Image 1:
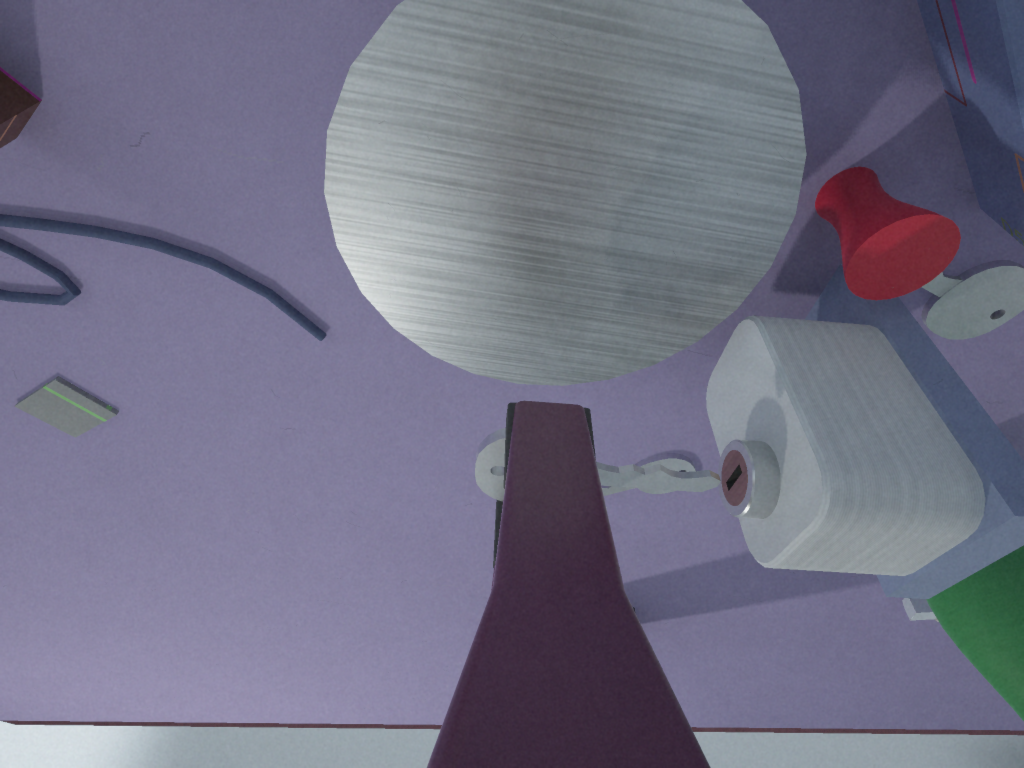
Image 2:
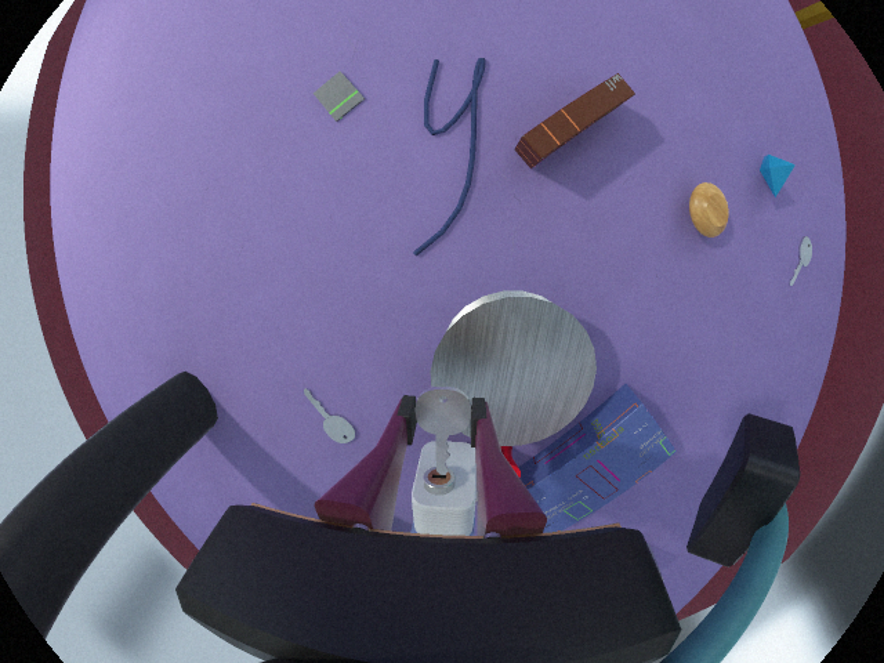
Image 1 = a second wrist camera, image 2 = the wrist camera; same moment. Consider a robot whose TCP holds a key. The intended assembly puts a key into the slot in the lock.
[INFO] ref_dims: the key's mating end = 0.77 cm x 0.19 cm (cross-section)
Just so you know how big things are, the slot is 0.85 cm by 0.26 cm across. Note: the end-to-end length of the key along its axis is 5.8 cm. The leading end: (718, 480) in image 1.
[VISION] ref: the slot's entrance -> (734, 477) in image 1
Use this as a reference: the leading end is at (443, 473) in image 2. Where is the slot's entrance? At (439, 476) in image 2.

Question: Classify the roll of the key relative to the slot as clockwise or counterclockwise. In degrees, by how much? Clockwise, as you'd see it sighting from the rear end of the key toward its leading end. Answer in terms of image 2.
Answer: 2 degrees counterclockwise
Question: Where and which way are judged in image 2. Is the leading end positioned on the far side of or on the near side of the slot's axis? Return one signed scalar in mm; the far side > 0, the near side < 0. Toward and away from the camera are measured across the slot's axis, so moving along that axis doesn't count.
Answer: -3.2
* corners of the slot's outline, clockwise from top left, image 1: (739, 463), (742, 472), (728, 491), (726, 482)
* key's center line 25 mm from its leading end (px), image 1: (614, 473)
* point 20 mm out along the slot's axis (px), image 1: (654, 472)
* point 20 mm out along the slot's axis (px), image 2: (439, 452)
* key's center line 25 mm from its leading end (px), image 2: (443, 441)
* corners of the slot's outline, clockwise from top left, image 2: (432, 474), (446, 475), (446, 478), (431, 477)
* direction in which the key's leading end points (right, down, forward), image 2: [0.00, 0.94, 0.34]
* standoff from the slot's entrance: 5.7 mm
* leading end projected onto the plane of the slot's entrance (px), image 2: (443, 480)
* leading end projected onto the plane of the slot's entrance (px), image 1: (741, 482)
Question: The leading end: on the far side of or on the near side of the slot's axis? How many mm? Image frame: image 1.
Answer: 3.8 mm to the near side
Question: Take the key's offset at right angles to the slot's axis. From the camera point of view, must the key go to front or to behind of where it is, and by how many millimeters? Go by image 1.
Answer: To behind, 3.8 mm
